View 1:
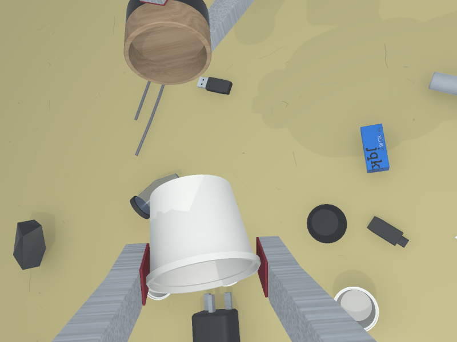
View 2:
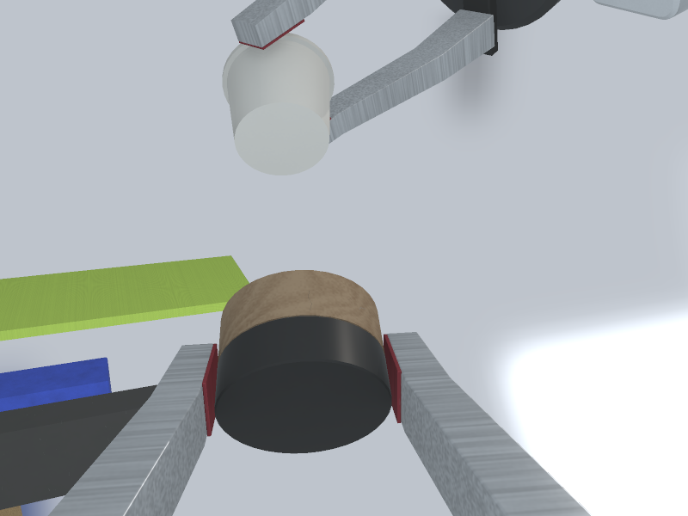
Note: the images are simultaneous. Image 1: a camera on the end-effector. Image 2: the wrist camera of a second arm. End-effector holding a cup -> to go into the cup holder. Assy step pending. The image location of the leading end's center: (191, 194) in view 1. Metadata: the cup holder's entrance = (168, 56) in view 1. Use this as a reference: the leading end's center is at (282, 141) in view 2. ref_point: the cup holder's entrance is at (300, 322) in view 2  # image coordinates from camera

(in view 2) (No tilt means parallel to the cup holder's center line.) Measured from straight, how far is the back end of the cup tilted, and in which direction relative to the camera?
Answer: 7°, toward the camera
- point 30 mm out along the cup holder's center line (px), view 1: (168, 113)
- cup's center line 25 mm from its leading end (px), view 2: (279, 91)
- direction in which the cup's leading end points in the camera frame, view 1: [-0.19, -0.86, 0.46]
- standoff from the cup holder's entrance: 65.0 mm
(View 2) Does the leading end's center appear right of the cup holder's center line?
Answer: no
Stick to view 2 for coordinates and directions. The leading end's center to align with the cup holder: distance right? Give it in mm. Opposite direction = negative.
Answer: 3.0
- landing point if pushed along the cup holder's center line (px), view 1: (186, 58)
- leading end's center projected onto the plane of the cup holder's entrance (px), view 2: (286, 303)
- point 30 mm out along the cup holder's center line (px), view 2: (296, 236)
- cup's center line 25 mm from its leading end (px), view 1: (202, 262)
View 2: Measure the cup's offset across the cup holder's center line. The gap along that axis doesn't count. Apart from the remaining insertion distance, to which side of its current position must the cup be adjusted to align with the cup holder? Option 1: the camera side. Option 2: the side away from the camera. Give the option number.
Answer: 2
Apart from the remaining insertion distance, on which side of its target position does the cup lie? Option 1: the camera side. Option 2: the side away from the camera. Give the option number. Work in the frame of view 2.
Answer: 1
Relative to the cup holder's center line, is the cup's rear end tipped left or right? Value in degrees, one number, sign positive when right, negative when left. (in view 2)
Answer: -1
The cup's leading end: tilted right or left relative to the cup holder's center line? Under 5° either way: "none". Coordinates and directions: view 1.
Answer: left
